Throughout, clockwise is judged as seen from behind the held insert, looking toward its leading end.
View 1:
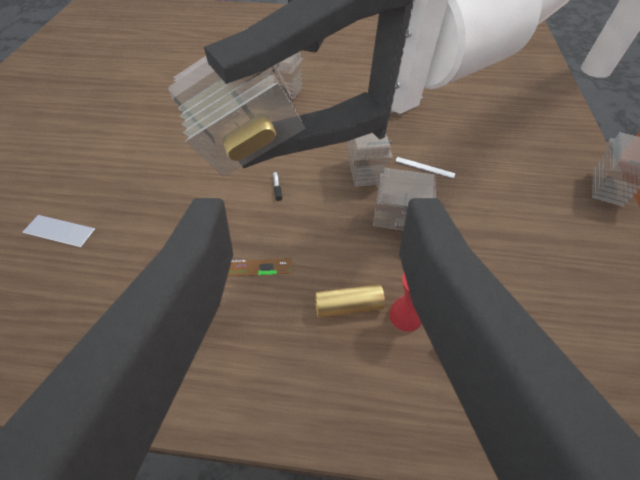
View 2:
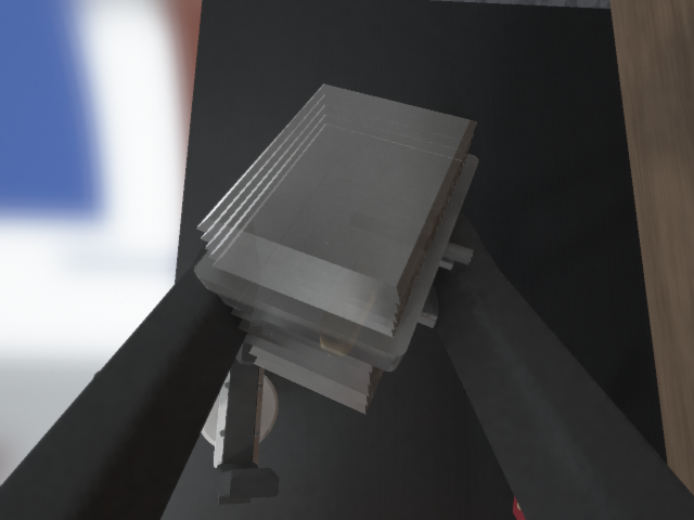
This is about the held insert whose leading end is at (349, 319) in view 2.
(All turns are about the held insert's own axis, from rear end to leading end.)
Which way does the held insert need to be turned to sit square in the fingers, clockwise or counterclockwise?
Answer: counterclockwise
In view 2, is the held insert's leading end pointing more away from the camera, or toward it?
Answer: away
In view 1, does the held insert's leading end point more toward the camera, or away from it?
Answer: toward
